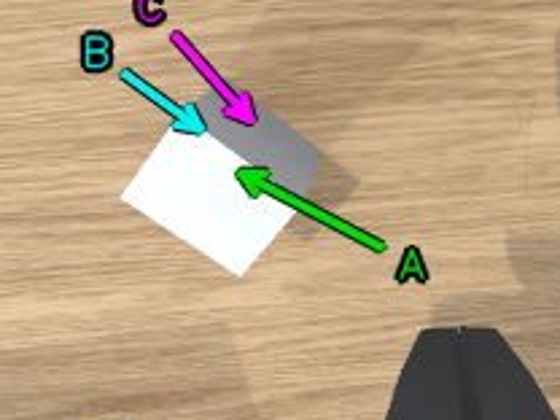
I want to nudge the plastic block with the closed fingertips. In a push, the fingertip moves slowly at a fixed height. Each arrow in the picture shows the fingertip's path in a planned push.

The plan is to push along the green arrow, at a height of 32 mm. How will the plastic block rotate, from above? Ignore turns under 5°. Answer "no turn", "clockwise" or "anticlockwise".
anticlockwise
